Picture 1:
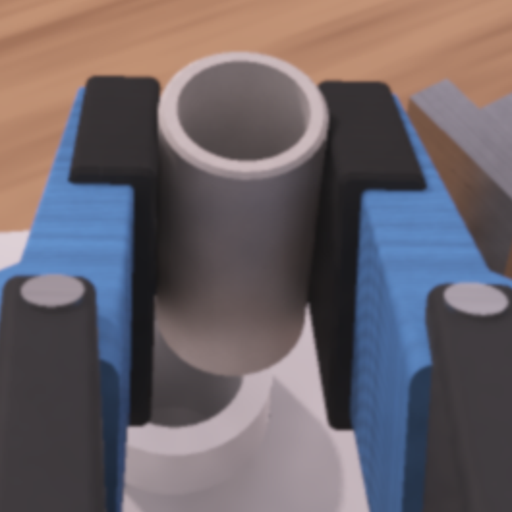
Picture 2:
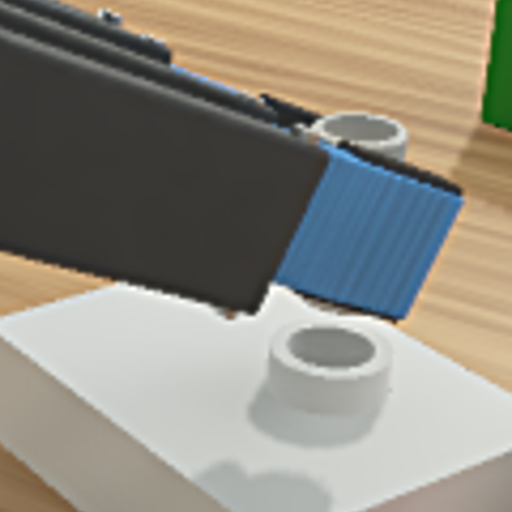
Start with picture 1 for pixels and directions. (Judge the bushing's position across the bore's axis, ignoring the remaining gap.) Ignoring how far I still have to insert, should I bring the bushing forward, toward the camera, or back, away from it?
I should bring it back.
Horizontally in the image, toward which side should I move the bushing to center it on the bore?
The left.
